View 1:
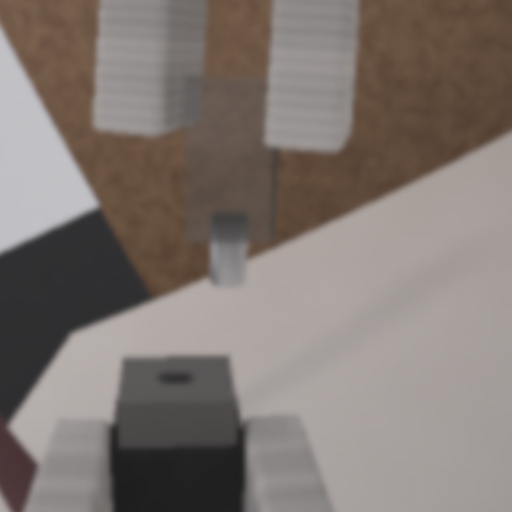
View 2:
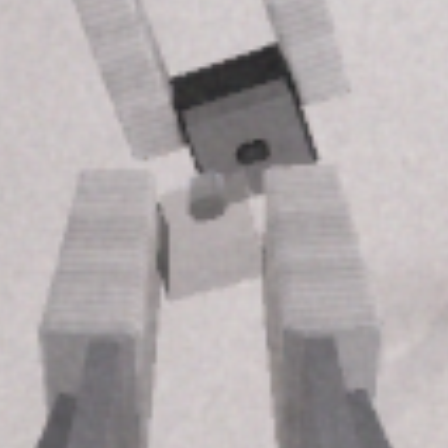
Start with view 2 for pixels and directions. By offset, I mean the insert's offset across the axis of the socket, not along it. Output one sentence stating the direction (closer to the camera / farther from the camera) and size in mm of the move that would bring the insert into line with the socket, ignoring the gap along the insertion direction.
Move it 4.8 mm farther from the camera.
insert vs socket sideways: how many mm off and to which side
8.2 mm, left
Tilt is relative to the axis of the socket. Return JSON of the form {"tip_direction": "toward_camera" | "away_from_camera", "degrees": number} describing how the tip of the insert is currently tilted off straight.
{"tip_direction": "away_from_camera", "degrees": 4}
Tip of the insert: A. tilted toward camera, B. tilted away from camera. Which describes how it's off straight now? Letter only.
B
